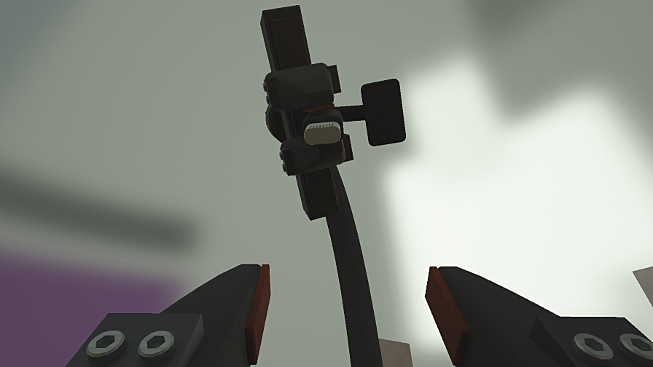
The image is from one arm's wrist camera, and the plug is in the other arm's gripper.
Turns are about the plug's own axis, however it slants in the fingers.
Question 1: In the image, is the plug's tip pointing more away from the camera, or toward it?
toward
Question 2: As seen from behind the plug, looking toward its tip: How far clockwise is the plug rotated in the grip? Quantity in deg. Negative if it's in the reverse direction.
-6
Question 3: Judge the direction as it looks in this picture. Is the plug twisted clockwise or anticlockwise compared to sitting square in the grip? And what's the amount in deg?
clockwise, 6 degrees
